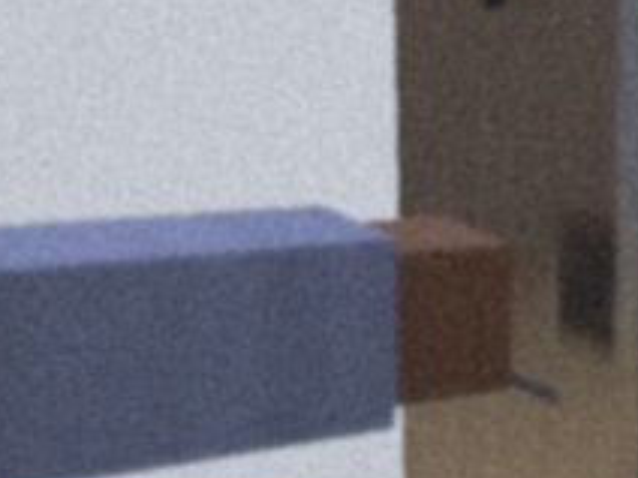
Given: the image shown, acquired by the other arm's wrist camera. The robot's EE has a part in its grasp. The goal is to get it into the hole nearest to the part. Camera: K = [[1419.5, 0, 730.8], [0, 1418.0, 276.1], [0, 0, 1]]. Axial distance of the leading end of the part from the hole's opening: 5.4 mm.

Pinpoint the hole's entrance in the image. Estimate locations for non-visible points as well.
(519, 317)
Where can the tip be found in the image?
(477, 299)
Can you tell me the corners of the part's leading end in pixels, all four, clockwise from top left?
(446, 219), (514, 245), (510, 384), (444, 348)
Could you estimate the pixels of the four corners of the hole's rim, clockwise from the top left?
(483, 235), (558, 255), (558, 405), (484, 374)
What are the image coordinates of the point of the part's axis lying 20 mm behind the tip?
(230, 327)
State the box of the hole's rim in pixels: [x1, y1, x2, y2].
[483, 235, 558, 405]
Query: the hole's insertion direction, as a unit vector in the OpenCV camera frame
[0.78, -0.09, 0.61]
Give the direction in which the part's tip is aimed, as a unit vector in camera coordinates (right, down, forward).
[0.78, -0.09, 0.61]
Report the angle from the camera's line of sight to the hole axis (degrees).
61
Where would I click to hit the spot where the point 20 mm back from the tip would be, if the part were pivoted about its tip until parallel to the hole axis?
(230, 327)
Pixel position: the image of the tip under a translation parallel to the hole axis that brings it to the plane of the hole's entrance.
(535, 293)
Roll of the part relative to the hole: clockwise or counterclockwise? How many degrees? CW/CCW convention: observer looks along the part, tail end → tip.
4° clockwise
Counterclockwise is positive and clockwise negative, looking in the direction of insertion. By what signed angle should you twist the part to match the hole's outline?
+4°
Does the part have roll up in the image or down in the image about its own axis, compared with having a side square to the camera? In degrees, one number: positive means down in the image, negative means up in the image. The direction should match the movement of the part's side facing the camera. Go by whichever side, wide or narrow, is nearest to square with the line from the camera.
+16
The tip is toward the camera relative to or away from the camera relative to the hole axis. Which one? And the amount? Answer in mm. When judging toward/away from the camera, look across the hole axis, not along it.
3.2 mm toward
